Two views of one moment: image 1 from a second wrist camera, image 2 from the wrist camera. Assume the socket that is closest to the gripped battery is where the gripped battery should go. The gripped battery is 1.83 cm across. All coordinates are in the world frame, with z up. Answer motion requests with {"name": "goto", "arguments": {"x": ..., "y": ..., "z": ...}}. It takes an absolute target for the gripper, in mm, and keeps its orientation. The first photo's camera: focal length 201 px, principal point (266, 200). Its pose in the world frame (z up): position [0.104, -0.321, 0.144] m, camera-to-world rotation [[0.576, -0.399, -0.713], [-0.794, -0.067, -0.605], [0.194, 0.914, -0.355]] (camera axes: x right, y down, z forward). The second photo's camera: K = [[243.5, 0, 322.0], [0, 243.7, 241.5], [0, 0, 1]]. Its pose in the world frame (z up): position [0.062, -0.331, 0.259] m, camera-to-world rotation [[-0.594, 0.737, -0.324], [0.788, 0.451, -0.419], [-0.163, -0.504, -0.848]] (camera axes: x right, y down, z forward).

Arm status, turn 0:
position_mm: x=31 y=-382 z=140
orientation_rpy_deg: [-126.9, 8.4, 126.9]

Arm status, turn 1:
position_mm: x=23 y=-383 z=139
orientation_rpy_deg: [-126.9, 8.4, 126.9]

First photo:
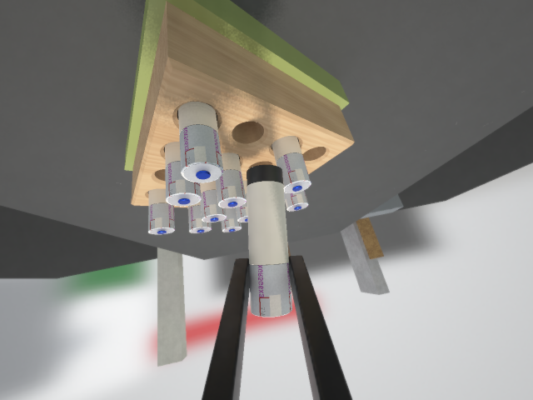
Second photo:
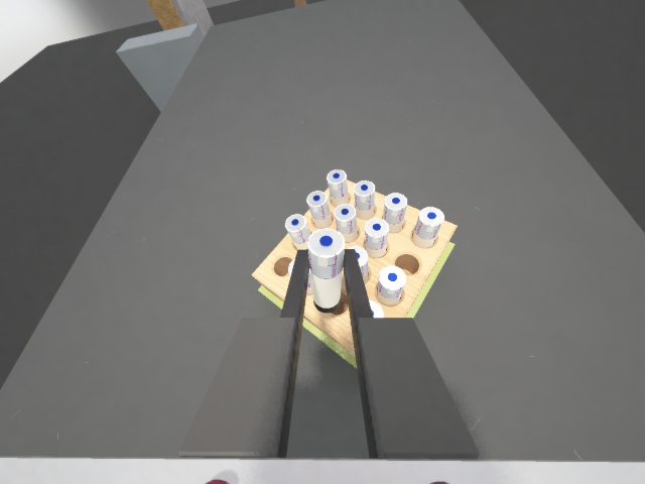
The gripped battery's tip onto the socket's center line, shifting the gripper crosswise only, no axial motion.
{"name": "goto", "arguments": {"x": 14, "y": -384, "z": 139}}
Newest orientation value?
[-126.9, 8.4, 126.9]
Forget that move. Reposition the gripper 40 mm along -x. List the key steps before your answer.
Now at x=23 y=-383 z=139
Move by x=-40 y=0 z=0
x: 23 - 40 = -17
y: -383 + 0 = -383
z: 139 + 0 = 139
So: {"name": "goto", "arguments": {"x": -17, "y": -383, "z": 139}}
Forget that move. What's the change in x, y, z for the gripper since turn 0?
x=-8 y=-1 z=-1
